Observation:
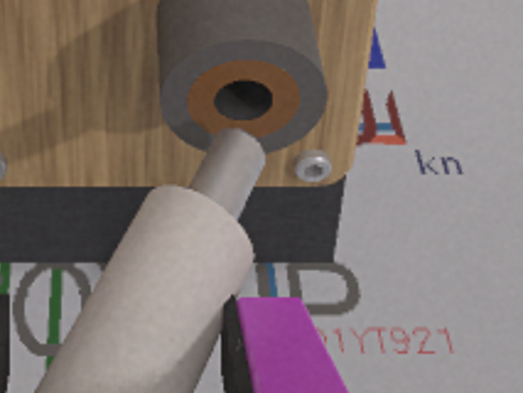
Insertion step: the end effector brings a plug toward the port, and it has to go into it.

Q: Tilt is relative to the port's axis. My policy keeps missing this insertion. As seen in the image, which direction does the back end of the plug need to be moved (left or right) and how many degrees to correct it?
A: Right, 29 degrees
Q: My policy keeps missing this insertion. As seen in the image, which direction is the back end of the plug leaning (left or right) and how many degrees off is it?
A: Left, 29 degrees
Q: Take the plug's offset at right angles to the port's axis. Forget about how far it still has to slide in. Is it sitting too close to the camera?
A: No
